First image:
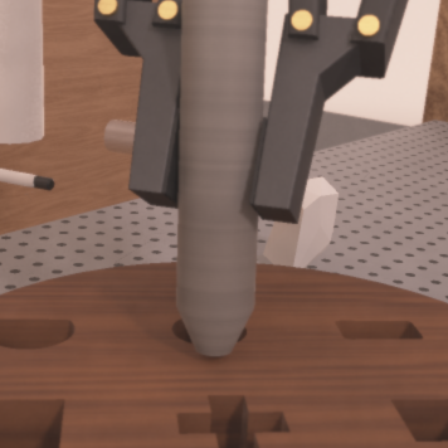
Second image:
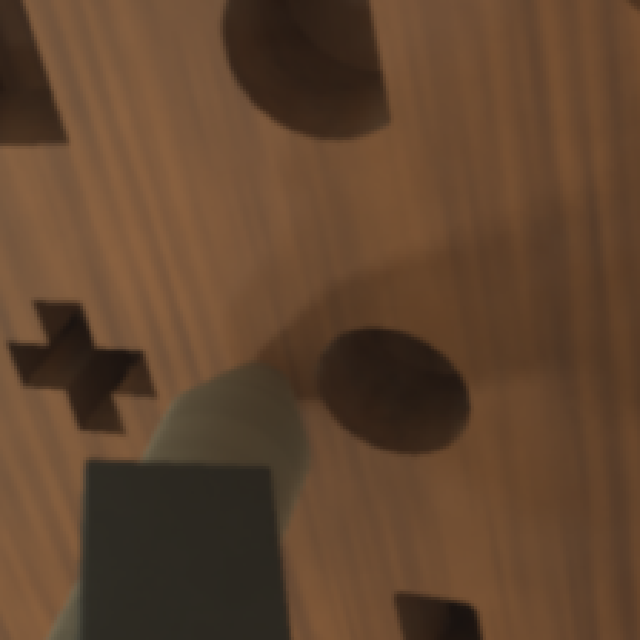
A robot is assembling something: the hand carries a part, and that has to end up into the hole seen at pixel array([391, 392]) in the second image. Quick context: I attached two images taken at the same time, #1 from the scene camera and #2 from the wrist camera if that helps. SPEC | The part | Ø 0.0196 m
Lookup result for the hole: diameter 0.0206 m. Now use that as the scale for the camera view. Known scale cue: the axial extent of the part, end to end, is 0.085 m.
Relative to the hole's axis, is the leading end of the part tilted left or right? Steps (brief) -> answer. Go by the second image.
Leading end at [260, 389]
10 mm back along its center line: [239, 436]
If it were straight, that would be at [230, 436]
The difference has a component of 7.9 px right
At about 7.82 px/mm, that's 7.9 / 7.82 = 1.0 mm
Its tail end leans asin(1.0 / 10) = 6° that way, so its leading end points left
Final answer: Left
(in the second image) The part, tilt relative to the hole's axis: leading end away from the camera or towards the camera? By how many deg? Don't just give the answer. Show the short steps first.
If it were straight, the part would be seen about 46° from end-on
It's seen about 41° from end-on
Its tail end leans 46 - 41 = 5° towards the camera, so its leading end points away from the camera
Final answer: Away, 5°
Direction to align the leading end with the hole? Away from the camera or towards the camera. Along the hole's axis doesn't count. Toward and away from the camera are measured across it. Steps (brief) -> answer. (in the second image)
The second image: leading end at [260, 389], hole at [391, 392]
The first image: leading end at [213, 350], hole at [209, 329]
Let g be the gap along the axis, d the offset away from the second image's camera, and s the offset to the right in the second image
s ≈ -14.9 mm
In the second image it looks 7.6 mm out along the axis: 0.68 g + 0.73 d + 0.05 s = 7.6
In the first image it looks -5.1 mm out along the axis: 0.91 g - 0.19 d + 0.38 s = -5.1
Solving: g = 2.5 mm, d = 9.1 mm
Final answer: Towards
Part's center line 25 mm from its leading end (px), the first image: [216, 253]
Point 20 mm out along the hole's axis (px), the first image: [213, 261]
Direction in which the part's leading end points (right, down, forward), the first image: [-0.03, 0.97, 0.26]
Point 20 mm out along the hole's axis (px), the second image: [337, 495]
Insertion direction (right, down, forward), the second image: [0.45, -0.57, 0.69]
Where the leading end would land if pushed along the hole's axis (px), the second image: [267, 378]
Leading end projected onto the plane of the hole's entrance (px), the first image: [213, 358]
